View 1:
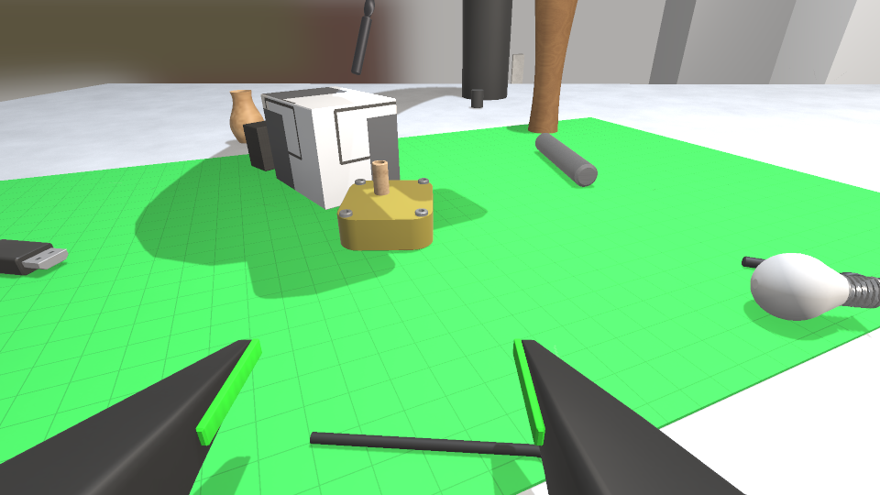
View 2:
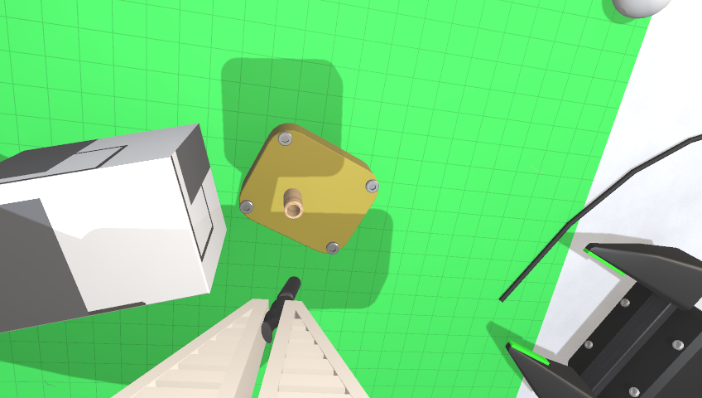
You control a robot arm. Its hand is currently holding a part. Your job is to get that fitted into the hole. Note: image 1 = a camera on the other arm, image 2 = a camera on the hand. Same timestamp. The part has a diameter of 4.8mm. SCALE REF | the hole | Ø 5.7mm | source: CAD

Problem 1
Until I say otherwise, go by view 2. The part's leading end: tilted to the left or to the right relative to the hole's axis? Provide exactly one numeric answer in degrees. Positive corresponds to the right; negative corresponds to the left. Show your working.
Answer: Leading end at (294,283)
50 mm back along its center line: (272,322)
If it were straight, that would be at (299,393)
The difference has a component of 23.0 px to the left
At about 4.25 px/mm, that's 23.0 / 4.25 = 5.4 mm
Its rear end leans asin(5.4 / 50) = 6° that way, so its leading end points to the right
=> +6
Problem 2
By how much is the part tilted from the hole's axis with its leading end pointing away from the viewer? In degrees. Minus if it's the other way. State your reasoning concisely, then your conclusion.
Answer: Leading end at (294,283)
50 mm back along its center line: (272,322)
If it were straight, that would be at (299,393)
The difference has a component of 62.2 px toward the viewer
At about 3.37 px/mm, that's 62.2 / 3.37 = 18.5 mm
Its rear end leans asin(18.5 / 50) = 22° that way, so its leading end points away from the viewer
=> +22
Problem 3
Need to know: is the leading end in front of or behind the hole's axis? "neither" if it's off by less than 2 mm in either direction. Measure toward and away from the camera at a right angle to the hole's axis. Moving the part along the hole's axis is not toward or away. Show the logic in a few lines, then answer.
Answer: View 2: leading end at (294,283), hole at (293,210)
View 1: leading end at (355,73), hole at (379,162)
Let g be the gap along the axis, d the offset away from view 2's camera, and s the offset to the right in view 2
s ≈ -1.5 mm
In view 2 it looks 25.1 mm out along the axis: 0.39 g + 0.92 d + 0.01 s = 25.1
In view 1 it looks 42.4 mm out along the axis: 0.96 g - 0.12 d - 0.26 s = 42.4
Solving: g = 44.8 mm, d = 8.3 mm
=> Behind
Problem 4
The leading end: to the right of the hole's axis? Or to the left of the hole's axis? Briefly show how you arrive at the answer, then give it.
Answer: Leading end at (294,283), hole at (293,210)
Gap along the axis ≈ 44.8 mm
Pushed straight in, it lands at (291,228)
Its miss has a component of 3.4 px to the left
Scale that way ≈ 2.3 px/mm
Offset = 3.4 / 2.3 = 1.5 mm
=> Left
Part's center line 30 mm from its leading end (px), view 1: (369,8)
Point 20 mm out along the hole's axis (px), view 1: (376,124)
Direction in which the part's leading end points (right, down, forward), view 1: [-0.24, 0.95, 0.17]
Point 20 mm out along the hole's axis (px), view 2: (295,230)
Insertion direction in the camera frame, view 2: [-0.14, -0.35, 0.92]
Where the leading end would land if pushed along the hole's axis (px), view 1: (363,164)
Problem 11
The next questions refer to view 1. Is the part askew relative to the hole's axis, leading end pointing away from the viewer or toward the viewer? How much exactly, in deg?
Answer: Toward, 15°
